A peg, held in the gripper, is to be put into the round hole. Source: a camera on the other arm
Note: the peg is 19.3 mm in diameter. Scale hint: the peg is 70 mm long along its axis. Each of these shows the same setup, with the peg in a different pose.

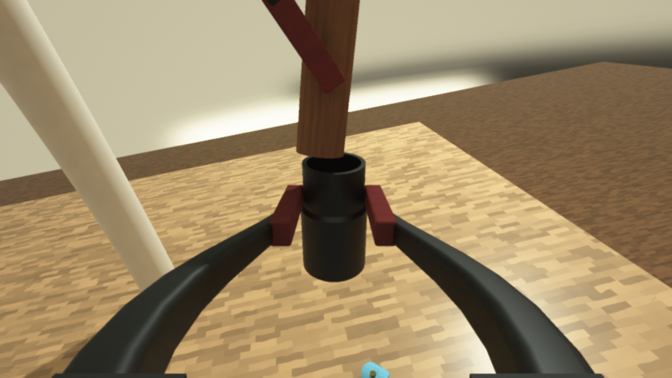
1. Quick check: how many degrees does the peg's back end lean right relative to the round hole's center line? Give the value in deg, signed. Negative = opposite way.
6
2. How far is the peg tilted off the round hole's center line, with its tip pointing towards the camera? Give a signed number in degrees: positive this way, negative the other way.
9
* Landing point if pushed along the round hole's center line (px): (320, 163)
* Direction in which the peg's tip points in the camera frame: [-0.10, 0.95, 0.29]

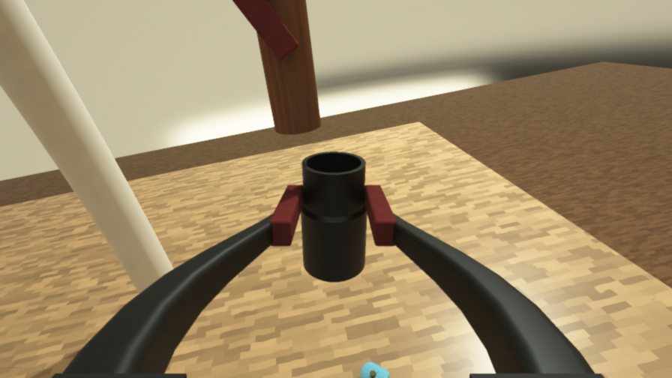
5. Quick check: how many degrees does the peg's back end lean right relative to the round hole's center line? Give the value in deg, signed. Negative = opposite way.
-6
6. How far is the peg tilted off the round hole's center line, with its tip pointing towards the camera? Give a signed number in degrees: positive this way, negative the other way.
-1
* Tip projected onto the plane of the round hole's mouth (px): (299, 155)
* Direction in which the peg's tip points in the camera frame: [0.10, 0.88, 0.46]

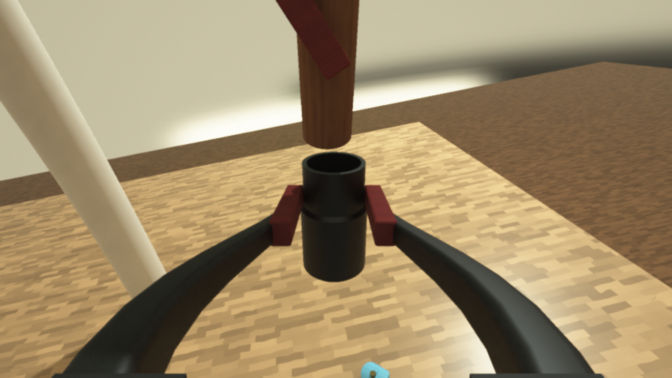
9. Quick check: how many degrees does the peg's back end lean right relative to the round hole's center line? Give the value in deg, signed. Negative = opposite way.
1
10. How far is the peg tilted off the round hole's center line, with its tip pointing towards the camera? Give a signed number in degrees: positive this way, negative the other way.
-19
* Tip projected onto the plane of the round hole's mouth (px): (327, 162)
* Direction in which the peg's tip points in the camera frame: [-0.02, 0.71, 0.70]

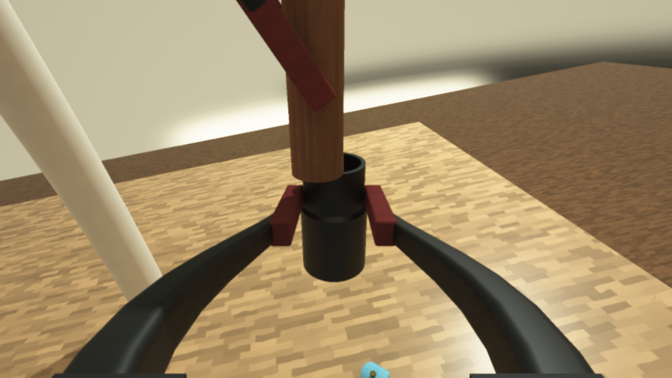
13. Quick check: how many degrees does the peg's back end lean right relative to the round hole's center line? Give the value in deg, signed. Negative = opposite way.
0
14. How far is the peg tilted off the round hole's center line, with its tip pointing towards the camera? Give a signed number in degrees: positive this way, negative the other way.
0
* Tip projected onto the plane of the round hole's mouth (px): (317, 174)
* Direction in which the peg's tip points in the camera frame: [0.00, 0.90, 0.44]

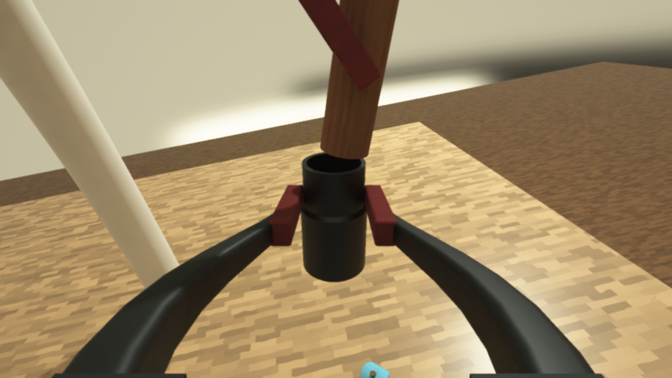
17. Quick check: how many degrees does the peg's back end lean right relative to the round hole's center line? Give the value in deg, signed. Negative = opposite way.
9
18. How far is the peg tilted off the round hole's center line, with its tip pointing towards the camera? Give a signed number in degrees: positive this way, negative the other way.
0
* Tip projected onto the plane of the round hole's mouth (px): (344, 165)
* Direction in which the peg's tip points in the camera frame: [-0.15, 0.89, 0.43]

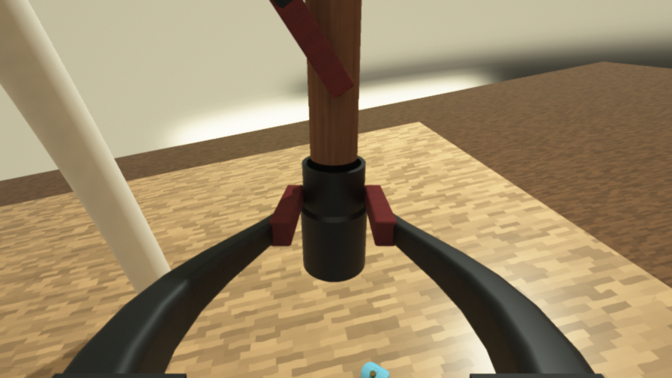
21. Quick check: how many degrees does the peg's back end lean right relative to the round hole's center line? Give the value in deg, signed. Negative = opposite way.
0
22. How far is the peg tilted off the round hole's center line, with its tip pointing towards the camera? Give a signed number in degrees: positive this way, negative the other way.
0
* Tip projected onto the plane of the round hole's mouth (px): (333, 162)
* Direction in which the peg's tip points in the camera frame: [0.00, 0.90, 0.44]
